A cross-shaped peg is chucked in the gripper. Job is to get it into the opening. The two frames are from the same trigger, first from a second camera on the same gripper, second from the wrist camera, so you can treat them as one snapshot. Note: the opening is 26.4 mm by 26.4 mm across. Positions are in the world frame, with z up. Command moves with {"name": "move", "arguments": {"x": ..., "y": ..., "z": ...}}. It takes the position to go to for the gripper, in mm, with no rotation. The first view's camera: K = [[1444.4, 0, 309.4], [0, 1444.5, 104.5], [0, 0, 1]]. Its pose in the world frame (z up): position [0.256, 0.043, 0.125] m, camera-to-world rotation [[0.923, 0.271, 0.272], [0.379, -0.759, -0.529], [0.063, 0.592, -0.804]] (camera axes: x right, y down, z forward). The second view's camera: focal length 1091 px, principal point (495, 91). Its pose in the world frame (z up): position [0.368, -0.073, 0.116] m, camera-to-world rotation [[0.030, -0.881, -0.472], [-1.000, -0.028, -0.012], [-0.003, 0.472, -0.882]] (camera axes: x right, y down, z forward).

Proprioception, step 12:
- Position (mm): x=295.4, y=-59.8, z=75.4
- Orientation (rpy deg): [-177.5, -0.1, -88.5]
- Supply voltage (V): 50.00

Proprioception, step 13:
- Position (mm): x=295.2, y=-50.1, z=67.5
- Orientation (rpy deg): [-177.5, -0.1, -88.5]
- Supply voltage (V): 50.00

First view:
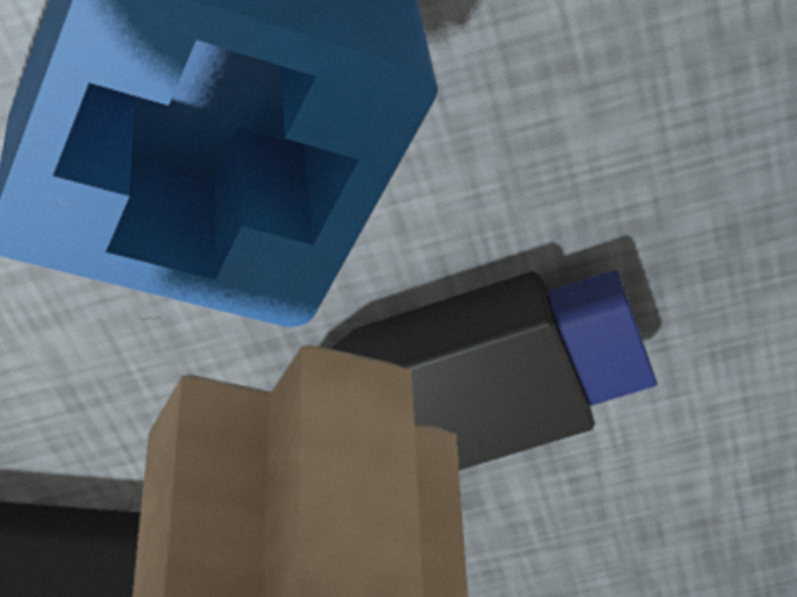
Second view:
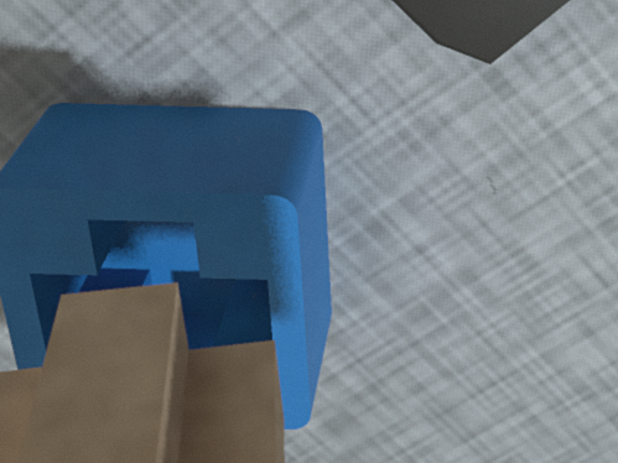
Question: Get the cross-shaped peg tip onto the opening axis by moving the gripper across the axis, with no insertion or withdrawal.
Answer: {"name": "move", "arguments": {"x": 284.3, "y": -43.6, "z": 67.5}}
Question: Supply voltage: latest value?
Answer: 50.00 V
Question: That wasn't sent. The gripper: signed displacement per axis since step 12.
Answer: x=-0.2, y=9.7, z=-7.9
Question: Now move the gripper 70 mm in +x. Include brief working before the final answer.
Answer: Now at x=295.2, y=-50.1, z=67.5
Move by x=70.0, y=0.0, z=0.0
x: 295.2 + 70.0 = 365.2
y: -50.1 + 0.0 = -50.1
z: 67.5 + 0.0 = 67.5
Answer: {"name": "move", "arguments": {"x": 365.2, "y": -50.1, "z": 67.5}}
